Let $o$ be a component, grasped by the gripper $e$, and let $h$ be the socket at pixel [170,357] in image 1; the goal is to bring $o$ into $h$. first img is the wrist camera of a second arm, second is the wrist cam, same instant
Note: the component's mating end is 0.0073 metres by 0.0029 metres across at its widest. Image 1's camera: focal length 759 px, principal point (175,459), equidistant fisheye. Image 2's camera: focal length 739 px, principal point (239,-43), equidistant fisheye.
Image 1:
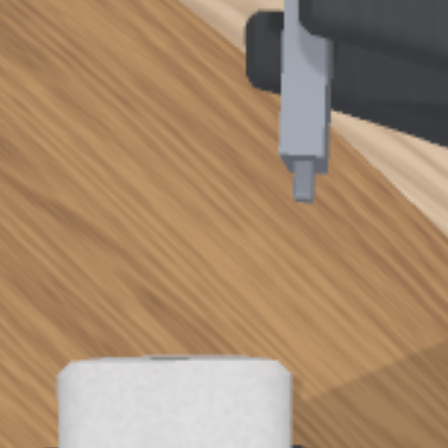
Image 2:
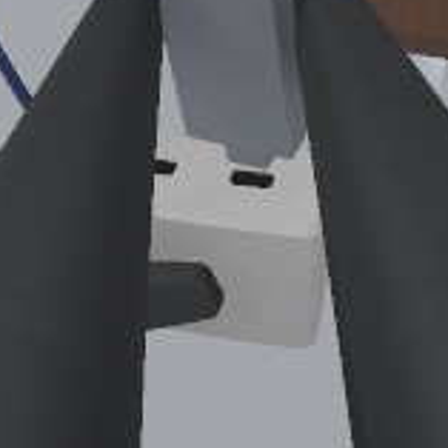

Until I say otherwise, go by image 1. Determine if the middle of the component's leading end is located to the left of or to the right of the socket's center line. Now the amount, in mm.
Right, 20 mm

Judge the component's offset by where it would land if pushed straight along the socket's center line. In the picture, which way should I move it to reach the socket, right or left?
left

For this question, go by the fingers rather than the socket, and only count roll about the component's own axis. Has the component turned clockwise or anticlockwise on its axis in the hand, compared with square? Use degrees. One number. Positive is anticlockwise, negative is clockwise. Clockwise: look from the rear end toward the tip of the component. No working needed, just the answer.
-27

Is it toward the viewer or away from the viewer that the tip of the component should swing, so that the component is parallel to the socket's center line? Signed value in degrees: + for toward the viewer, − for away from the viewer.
5

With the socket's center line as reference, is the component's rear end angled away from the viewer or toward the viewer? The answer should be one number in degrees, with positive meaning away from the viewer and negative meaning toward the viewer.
-5

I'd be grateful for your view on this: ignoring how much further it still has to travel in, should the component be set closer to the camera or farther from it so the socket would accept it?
closer

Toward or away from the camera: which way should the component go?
Toward the camera

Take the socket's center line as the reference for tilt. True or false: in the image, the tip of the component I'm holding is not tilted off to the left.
False

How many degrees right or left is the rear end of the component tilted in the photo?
4° right.

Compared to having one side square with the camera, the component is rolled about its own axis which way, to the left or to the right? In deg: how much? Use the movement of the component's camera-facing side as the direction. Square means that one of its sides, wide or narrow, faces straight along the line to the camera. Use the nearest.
Unclear from this view: somewhere between 28° left and 2° right. A closer look or another angle would help.
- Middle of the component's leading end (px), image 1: (303,200)
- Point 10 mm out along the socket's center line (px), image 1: (170,289)
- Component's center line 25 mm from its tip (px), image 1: (309,49)
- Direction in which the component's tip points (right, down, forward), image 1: [-0.05, 0.97, 0.24]
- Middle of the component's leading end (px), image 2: (250,160)
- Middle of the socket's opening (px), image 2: (251,179)
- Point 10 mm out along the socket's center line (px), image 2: (251,142)
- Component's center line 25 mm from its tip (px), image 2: (229,36)
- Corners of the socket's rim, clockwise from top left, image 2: (233,170), (273,175), (270,187), (230,182)
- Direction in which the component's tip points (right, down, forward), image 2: [0.13, 0.87, 0.47]
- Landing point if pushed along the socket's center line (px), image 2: (253,256)
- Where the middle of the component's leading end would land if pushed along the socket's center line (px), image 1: (305,356)
